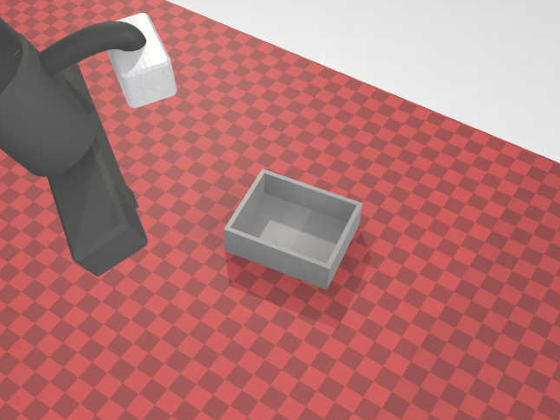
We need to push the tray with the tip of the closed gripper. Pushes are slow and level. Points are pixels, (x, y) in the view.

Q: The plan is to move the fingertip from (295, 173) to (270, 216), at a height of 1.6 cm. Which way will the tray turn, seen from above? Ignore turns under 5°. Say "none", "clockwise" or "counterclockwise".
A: counterclockwise
